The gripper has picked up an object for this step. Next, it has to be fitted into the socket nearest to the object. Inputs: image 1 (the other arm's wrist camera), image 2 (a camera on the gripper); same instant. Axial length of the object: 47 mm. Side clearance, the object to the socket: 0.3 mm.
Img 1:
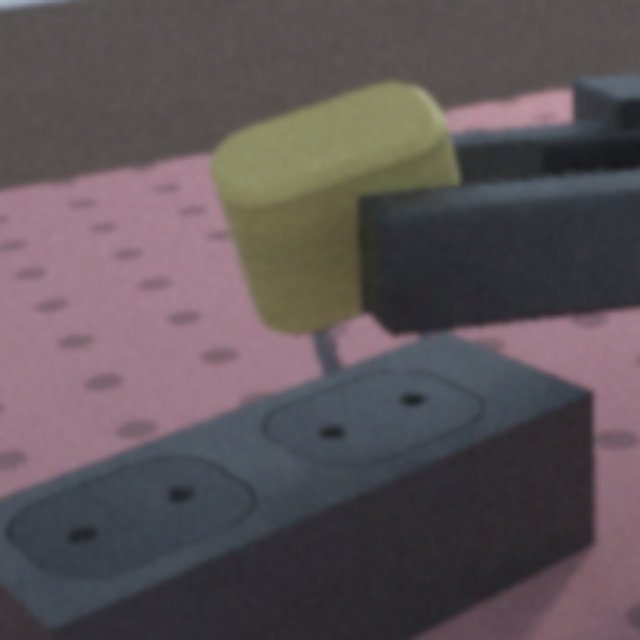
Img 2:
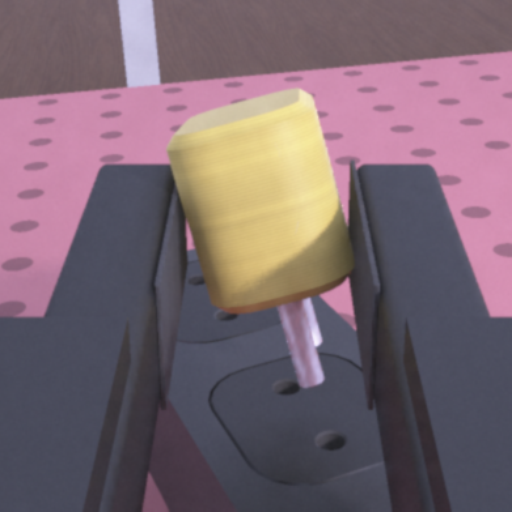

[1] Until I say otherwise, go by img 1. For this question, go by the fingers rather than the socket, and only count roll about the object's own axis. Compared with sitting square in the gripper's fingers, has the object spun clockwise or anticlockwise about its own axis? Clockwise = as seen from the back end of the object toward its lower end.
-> clockwise

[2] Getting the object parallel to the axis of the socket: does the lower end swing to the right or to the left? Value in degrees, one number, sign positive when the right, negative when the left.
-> -8

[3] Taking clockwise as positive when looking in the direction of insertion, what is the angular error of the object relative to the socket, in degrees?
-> 23°

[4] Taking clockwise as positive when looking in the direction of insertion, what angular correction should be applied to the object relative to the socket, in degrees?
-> -23°

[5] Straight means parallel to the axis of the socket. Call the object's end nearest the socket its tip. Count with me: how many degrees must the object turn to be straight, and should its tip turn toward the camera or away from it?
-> 15 degrees, toward the camera.

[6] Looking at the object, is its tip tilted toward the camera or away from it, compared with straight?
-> away

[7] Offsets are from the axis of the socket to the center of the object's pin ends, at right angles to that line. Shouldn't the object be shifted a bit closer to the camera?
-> Yes

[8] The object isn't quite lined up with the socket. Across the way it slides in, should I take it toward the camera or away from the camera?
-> toward
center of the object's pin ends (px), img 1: (381, 352)
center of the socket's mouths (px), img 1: (373, 415)
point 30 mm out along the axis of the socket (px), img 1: (362, 263)
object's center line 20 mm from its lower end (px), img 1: (358, 265)
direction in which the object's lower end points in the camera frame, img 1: [0.21, 0.78, 0.58]
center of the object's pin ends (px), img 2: (312, 364)
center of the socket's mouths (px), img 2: (308, 412)
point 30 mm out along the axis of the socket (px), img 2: (300, 266)
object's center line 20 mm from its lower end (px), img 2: (282, 258)
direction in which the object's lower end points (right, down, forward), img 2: [0.27, 0.95, 0.14]
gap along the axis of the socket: 11.8 mm
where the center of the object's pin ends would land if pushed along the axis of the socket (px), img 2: (314, 420)
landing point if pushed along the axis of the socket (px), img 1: (385, 410)

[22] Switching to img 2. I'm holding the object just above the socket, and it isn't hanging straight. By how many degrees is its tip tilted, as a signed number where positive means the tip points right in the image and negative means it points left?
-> 13°

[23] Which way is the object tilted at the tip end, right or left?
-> Right

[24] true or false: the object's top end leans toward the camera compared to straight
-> false

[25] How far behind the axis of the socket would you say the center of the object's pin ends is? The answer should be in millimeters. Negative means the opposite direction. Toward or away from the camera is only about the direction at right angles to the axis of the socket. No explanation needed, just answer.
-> -2.6

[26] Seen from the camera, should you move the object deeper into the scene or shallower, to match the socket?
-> Deeper
